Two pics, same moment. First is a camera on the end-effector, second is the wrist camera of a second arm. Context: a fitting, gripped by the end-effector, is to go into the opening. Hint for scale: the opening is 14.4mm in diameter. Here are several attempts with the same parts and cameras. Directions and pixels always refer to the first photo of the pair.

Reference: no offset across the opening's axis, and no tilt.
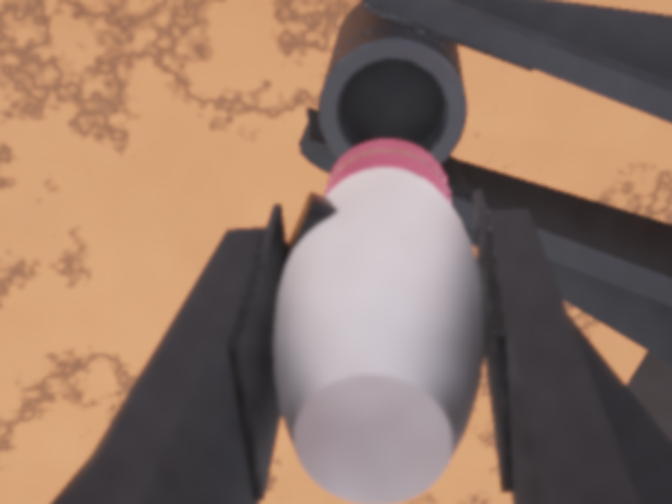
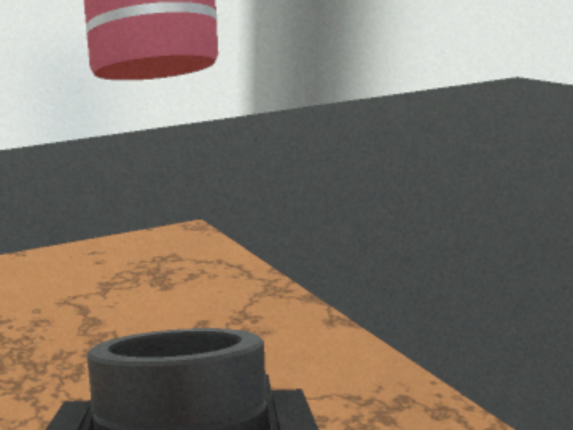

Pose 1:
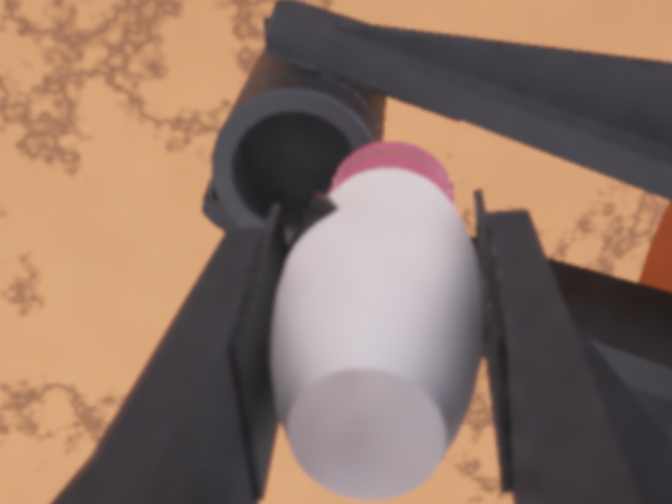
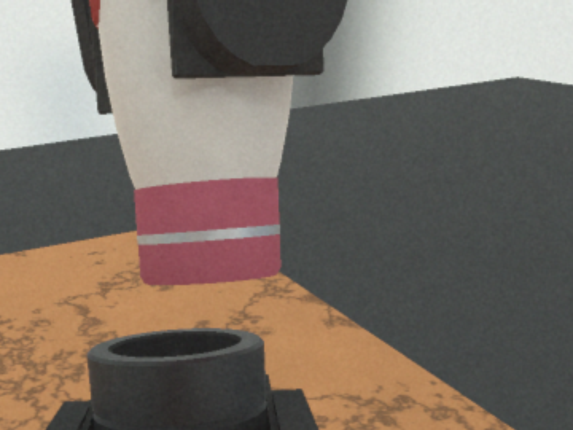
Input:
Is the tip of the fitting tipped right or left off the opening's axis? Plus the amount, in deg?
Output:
right, 1.4°
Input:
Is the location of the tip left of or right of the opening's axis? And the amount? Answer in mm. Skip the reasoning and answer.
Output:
right, 11.3 mm
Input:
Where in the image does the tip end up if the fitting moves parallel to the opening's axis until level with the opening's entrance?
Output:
(393, 171)

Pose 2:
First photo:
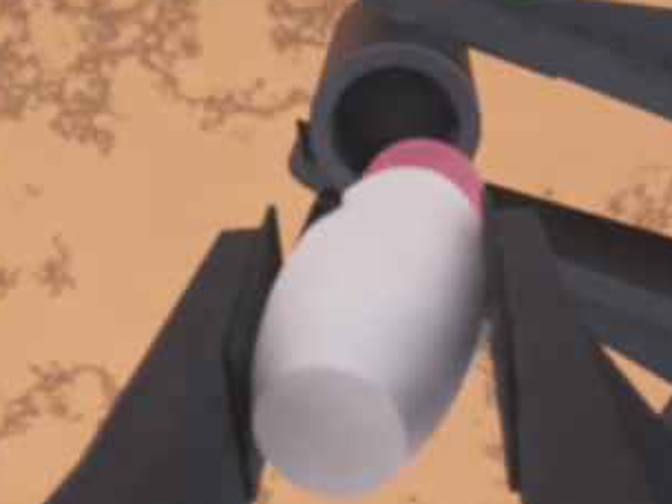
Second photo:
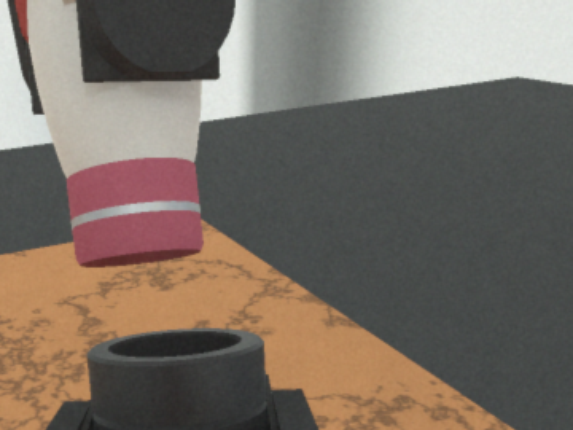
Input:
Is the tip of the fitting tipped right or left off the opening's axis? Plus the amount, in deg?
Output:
right, 9.1°
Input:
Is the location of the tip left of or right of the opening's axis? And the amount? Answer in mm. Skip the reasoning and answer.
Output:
right, 3.4 mm
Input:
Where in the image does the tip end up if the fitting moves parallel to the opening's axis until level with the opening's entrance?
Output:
(423, 162)

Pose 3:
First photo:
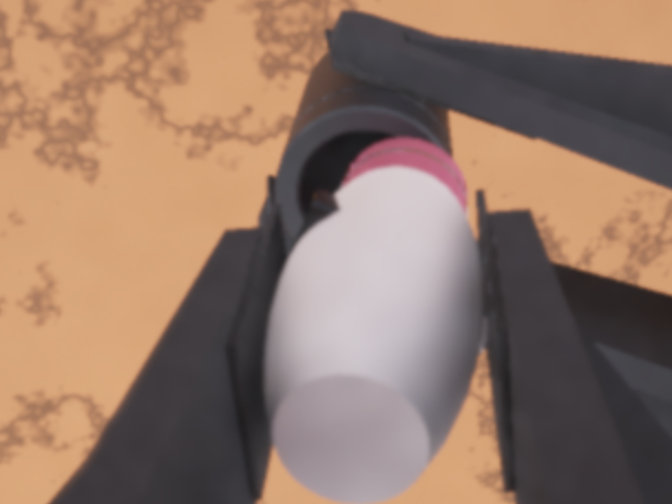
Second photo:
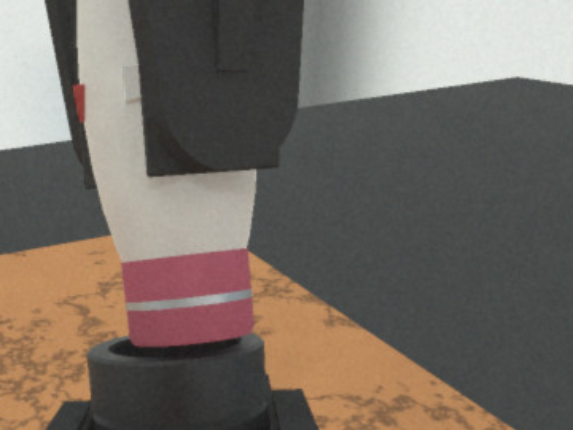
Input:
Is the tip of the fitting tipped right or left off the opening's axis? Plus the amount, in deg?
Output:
right, 4.6°
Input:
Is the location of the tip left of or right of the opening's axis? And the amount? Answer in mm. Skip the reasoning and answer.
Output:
right, 4.5 mm
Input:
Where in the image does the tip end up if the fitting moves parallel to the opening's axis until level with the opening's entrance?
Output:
(405, 190)
